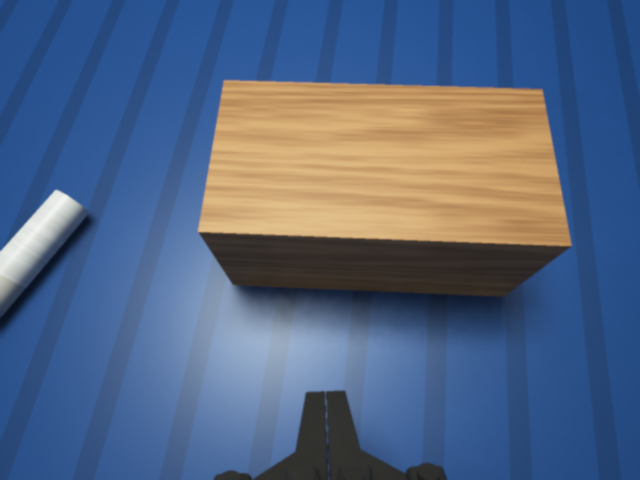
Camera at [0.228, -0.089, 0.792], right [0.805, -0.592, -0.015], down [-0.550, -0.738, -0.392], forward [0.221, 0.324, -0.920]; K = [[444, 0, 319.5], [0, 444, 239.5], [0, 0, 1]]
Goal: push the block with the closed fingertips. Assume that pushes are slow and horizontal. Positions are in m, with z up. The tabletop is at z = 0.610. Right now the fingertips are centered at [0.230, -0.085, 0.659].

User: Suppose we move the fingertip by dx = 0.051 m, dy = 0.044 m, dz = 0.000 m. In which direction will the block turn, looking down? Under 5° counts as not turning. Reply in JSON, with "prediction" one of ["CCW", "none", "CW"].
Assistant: {"prediction": "none"}

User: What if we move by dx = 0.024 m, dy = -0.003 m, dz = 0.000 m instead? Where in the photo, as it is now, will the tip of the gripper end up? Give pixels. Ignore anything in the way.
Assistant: [401, 368]

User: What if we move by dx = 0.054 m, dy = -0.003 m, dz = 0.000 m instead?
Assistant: [474, 306]
